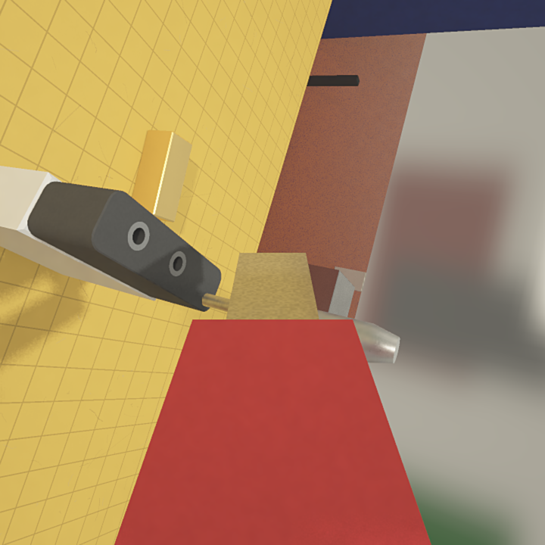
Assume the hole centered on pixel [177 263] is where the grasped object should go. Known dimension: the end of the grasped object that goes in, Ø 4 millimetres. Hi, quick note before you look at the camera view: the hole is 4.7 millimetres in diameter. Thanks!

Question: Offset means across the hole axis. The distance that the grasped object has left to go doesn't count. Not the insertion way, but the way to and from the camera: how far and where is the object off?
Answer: 5.5 mm too far from the camera
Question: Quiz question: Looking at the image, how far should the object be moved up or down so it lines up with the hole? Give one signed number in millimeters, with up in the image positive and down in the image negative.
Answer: +8.7 mm
